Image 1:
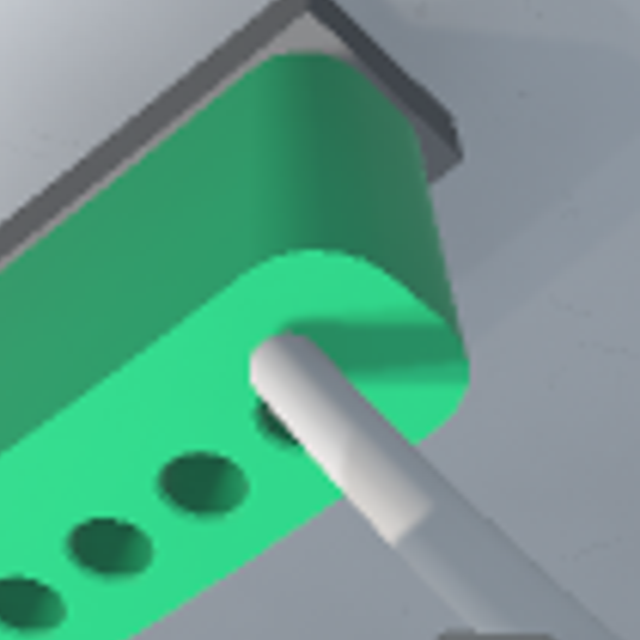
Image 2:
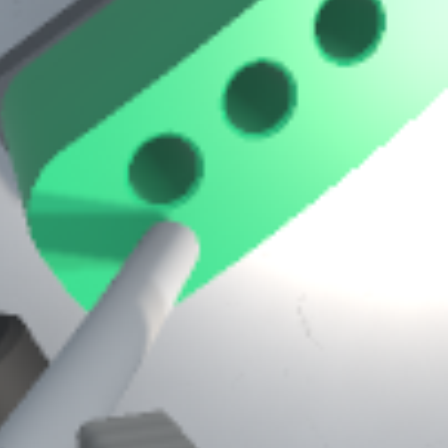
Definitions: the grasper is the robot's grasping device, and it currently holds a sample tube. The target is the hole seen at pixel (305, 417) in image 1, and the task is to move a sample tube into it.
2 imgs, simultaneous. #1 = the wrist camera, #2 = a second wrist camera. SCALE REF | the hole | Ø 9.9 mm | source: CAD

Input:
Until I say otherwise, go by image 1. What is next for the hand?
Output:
Tilt the sample tube's tail end 24 degrees left and 2 degrees farther from the camera, pivoting on its tip. Shift the sample tube 2.3 mm right and 9.7 mm farther from the camera. Then push it straight in.
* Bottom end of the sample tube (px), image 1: (281, 362)
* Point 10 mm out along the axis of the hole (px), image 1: (309, 470)
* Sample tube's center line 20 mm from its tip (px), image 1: (369, 459)
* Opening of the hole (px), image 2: (164, 172)
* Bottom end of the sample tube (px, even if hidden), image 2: (170, 246)
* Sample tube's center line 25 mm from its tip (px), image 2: (127, 317)
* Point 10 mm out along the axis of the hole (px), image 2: (180, 195)
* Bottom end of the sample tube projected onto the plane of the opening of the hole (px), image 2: (166, 239)
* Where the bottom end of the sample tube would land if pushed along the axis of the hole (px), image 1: (281, 348)
